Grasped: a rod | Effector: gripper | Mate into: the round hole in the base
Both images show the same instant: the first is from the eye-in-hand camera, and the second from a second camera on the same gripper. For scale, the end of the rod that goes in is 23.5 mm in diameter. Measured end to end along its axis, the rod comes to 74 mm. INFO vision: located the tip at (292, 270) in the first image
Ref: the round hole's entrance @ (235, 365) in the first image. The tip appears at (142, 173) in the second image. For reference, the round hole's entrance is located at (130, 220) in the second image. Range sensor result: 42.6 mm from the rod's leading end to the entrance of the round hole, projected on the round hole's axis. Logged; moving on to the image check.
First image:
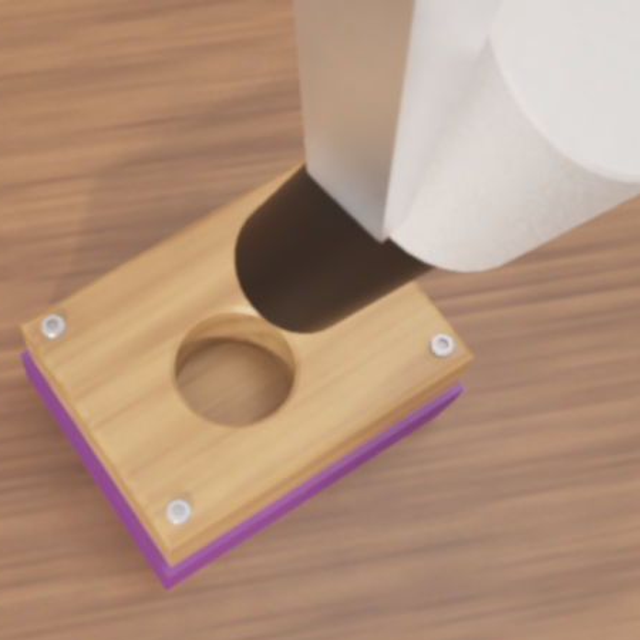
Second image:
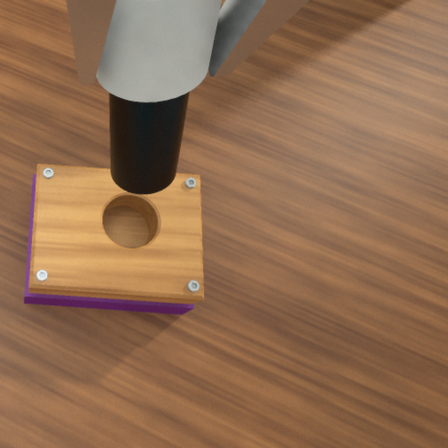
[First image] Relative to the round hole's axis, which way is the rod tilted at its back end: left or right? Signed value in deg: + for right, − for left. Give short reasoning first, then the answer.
Tip at (292, 270)
50 mm back along its center line: (471, 137)
If it were straight, that would be at (339, 67)
The difference has a component of 145.1 px right
At about 8.2 px/mm, that's 145.1 / 8.2 = 17.7 mm
Its back end leans asin(17.7 / 50) = 21° that way, so its tip points left
Final answer: 21

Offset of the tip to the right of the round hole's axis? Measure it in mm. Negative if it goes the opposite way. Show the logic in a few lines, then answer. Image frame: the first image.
Tip at (292, 270), round hole at (235, 365)
Gap along the axis ≈ 42.6 mm
Pushed straight in, it lands at (269, 369)
Its miss has a component of 34.5 px right
Scale that way ≈ 4.7 px/mm
Offset = 34.5 / 4.7 = 7.3 mm
Final answer: 7.3

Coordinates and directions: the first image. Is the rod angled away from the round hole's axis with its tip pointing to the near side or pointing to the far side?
far side

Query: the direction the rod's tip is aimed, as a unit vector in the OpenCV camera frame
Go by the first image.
[-0.34, 0.10, 0.94]

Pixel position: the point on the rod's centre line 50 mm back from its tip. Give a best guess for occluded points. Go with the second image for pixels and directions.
(151, 52)

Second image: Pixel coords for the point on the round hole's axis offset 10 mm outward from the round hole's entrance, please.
(136, 213)

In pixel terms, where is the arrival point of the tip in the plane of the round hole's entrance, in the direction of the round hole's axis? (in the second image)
(118, 210)
